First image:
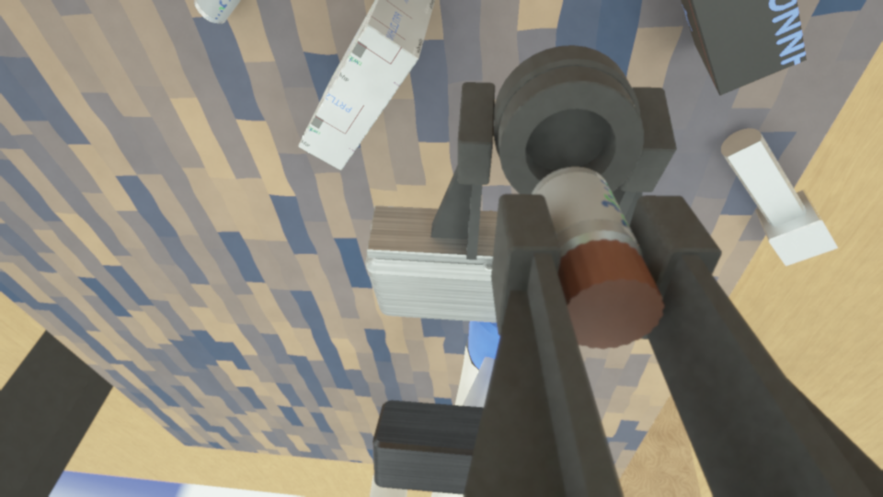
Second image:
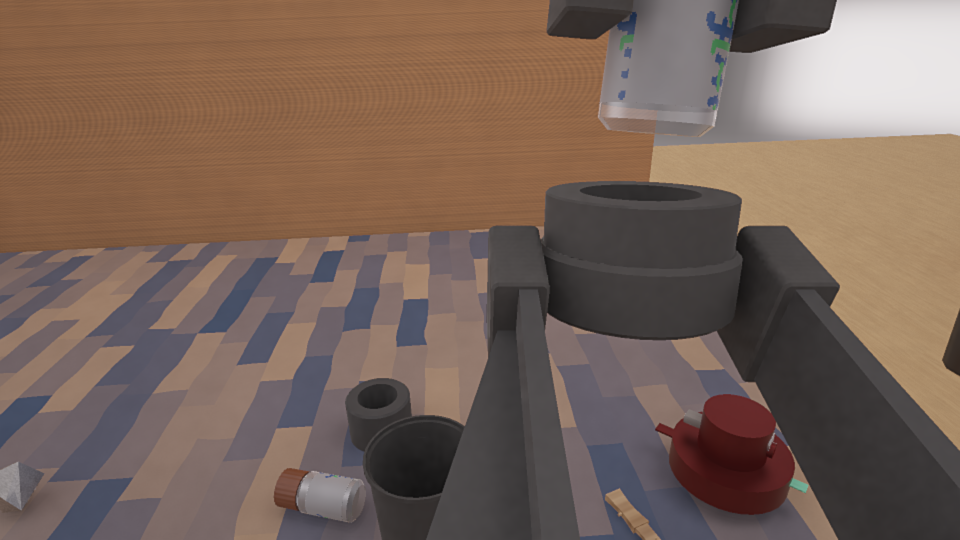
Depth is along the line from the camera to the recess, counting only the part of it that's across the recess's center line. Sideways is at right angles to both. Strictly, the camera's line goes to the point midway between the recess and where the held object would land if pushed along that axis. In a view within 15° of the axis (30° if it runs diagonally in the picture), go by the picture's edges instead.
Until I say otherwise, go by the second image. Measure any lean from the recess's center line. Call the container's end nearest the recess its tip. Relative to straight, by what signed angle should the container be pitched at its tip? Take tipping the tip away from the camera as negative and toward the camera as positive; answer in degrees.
-3°
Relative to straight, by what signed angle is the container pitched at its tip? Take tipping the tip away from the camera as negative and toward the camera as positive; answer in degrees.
+3°
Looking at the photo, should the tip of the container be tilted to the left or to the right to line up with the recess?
To the right.
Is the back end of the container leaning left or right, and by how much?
Right, 4°
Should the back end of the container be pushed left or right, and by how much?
Left, 4°
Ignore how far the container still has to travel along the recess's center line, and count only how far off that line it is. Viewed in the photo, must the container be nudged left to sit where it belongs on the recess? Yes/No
Yes
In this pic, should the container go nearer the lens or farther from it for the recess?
Farther
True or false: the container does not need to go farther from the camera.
False
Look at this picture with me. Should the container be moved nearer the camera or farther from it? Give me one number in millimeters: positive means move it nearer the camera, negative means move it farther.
-7 mm
